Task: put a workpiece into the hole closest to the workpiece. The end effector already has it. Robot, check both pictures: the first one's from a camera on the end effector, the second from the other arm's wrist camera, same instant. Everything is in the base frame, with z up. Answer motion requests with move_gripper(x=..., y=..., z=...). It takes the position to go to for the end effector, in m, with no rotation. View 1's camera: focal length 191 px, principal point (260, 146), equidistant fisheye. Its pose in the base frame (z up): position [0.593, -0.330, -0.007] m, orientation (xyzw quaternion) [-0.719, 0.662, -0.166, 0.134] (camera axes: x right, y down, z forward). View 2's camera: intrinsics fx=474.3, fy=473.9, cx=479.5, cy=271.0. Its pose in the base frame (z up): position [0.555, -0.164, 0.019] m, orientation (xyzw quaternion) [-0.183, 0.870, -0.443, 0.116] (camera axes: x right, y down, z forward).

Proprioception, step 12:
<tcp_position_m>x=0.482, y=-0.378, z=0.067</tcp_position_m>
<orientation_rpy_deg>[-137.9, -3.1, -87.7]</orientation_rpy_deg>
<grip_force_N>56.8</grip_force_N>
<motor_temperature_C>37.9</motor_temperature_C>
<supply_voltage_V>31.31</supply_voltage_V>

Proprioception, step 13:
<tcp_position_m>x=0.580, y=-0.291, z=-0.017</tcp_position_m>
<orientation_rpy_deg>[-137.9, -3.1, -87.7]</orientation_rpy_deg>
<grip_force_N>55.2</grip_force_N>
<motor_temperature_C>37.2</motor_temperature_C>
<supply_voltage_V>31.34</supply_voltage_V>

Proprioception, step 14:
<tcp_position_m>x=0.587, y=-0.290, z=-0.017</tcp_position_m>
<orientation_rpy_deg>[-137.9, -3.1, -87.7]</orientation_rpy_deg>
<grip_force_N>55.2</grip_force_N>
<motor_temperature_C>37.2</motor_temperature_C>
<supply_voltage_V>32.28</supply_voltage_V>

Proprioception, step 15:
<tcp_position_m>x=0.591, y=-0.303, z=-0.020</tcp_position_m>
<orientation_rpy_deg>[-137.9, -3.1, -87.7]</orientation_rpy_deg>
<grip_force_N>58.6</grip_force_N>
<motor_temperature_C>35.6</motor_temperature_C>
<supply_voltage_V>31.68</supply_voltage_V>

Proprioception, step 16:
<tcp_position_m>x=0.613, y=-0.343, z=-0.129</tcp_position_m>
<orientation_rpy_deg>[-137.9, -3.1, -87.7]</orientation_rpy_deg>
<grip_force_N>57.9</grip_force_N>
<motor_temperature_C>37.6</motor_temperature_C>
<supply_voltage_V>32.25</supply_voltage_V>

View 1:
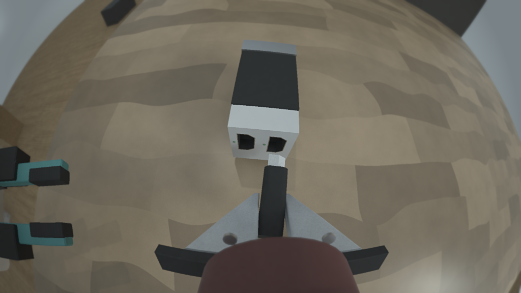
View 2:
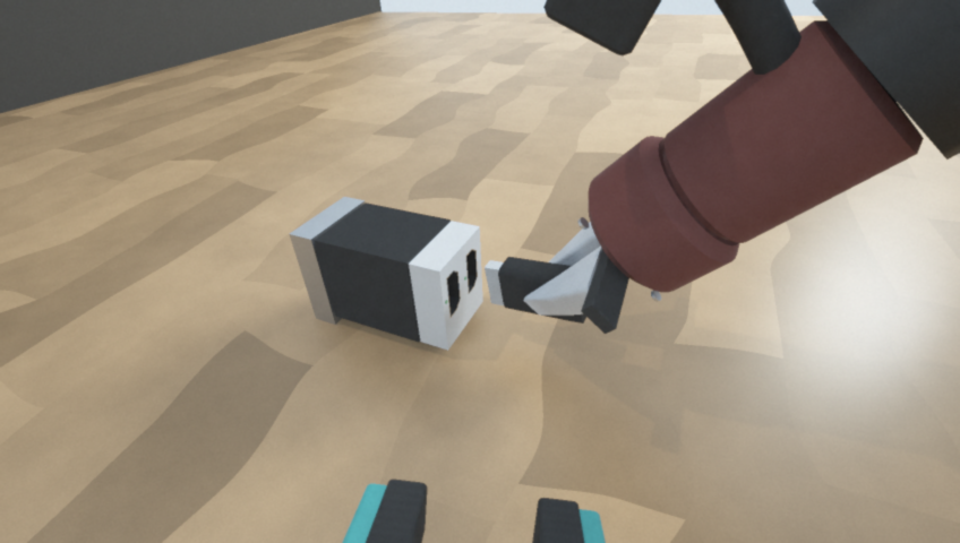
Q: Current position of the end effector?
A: x=0.613, y=-0.343, z=-0.129
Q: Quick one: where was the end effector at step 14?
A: x=0.587, y=-0.290, z=-0.017
